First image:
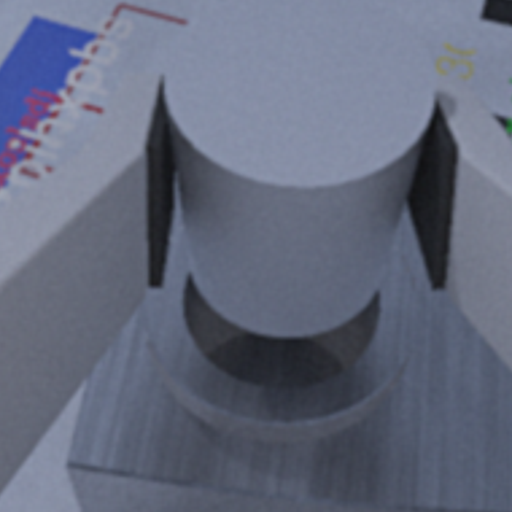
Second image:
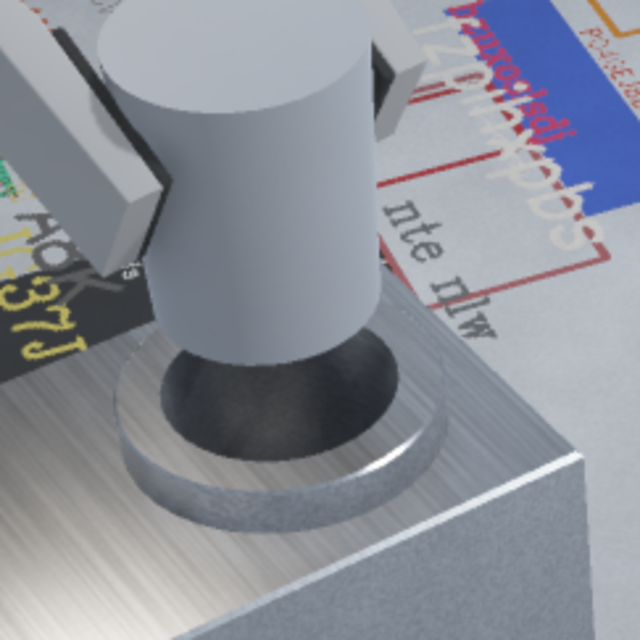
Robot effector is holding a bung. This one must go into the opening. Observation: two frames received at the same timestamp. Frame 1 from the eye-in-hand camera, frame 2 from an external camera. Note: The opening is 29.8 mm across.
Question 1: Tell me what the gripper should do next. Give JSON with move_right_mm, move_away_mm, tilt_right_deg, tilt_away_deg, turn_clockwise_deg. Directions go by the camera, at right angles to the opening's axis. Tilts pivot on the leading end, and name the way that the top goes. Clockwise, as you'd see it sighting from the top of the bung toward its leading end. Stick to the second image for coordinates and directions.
{"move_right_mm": 0.0, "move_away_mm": 0.1, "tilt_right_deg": 0, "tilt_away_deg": 0, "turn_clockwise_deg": 0}
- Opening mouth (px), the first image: (281, 300)
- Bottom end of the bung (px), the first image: (287, 251)
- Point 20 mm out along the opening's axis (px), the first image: (288, 229)
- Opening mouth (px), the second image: (279, 384)
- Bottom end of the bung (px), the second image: (267, 294)
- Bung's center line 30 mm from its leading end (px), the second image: (241, 90)
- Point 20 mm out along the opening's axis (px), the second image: (262, 257)
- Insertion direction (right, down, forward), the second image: [0.00, 0.75, 0.66]
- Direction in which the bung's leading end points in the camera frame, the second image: [-0.01, 0.75, 0.66]
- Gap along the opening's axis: 0.0143 m
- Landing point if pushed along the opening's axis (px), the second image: (279, 384)
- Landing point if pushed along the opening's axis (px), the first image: (282, 300)
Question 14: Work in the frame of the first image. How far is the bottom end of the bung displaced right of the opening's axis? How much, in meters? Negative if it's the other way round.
0.0001
